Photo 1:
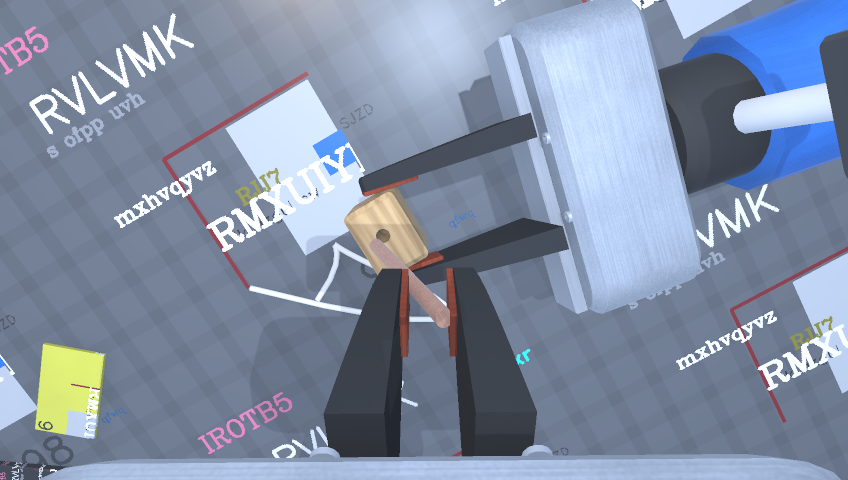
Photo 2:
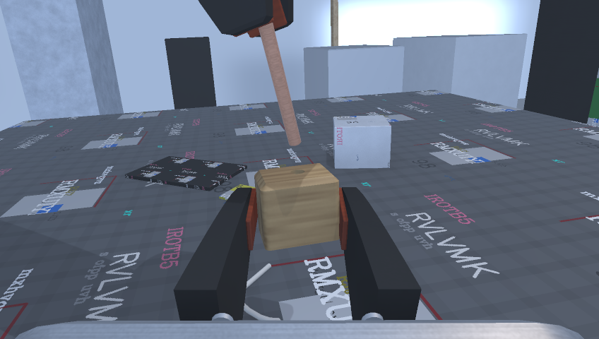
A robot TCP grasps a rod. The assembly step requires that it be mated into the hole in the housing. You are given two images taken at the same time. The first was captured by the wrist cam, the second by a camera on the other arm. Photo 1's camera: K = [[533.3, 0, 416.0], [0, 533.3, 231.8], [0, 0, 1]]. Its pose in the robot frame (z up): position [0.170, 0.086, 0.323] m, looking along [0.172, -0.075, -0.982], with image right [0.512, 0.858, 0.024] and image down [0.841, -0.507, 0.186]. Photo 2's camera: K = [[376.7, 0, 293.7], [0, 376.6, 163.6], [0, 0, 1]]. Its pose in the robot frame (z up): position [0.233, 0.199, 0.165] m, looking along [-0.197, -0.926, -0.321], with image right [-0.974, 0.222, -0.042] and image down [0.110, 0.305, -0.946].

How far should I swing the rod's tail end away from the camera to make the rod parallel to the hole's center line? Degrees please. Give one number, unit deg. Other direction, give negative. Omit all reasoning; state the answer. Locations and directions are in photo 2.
18.1
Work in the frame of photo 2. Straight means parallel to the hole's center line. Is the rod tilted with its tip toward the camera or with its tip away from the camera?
It's tilted 18.1° with its tip away from the camera.
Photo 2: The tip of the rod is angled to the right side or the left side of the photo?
It is angled to the right side.
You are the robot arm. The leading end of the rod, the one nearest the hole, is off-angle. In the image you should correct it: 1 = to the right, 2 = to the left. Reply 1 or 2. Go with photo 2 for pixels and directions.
2
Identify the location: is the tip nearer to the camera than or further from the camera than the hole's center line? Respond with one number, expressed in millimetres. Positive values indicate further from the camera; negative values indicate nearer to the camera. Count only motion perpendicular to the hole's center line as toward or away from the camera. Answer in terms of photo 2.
2.0
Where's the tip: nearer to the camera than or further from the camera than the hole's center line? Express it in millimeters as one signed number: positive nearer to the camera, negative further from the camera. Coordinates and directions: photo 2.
-2.0
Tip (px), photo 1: (376, 245)
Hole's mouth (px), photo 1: (383, 235)
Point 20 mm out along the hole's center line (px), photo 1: (378, 247)
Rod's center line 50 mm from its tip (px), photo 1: (419, 292)
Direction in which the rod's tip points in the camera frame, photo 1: [-0.33, -0.26, 0.91]
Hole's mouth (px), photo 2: (297, 171)
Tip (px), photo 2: (295, 142)
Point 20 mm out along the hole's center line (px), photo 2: (295, 123)
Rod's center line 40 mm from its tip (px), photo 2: (270, 45)
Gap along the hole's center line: 11.8 mm
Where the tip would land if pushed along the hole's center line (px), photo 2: (296, 170)
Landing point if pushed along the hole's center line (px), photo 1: (378, 238)
